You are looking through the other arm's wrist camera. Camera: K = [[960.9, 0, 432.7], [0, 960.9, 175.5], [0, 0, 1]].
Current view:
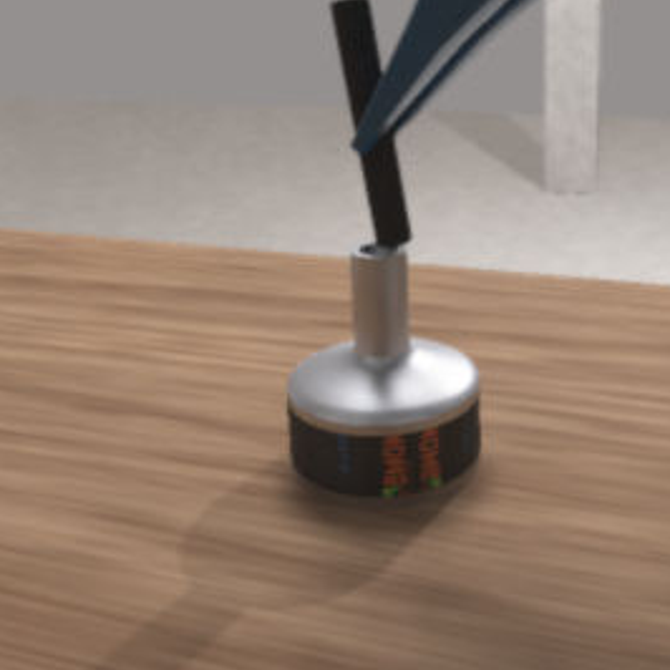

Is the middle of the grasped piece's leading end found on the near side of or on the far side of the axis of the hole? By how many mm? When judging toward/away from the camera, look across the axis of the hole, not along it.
Unclear from this view: probably between 4 mm to the near side and 6 mm to the far side. I'd look again from closer, or from another side.
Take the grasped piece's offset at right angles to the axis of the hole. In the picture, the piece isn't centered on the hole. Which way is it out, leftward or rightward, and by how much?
Rightward, 5 mm
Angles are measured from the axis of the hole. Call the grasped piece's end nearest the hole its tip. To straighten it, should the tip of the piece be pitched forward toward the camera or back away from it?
The tip should be pitched forward toward the camera.
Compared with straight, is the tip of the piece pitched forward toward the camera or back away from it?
The tip is pitched back away from the camera.
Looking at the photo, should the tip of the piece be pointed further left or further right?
It should be pointed further left.
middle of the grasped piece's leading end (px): (394, 240)
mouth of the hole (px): (378, 248)
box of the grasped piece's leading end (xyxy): [376, 233, 412, 247]
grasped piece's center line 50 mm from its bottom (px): (363, 75)
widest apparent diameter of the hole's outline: 40 px
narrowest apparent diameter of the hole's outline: 12 px
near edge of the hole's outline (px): (378, 255)
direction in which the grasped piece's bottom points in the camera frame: [0.16, 0.94, 0.31]
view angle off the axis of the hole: 72.2°
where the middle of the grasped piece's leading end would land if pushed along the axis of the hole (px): (394, 251)
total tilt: 9.1°
